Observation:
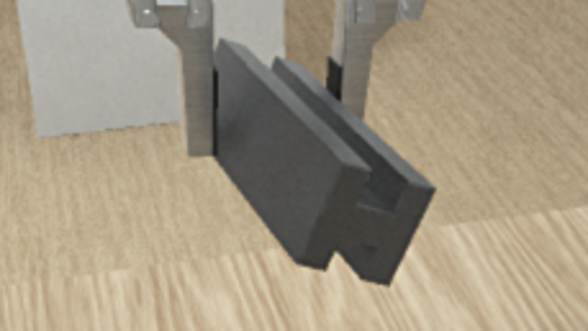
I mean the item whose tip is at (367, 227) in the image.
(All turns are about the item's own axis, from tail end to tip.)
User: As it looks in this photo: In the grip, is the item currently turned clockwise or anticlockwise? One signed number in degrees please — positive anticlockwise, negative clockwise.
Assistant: -21.0

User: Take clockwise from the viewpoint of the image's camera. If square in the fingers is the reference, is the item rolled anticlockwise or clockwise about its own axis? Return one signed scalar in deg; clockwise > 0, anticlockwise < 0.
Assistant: 21.0
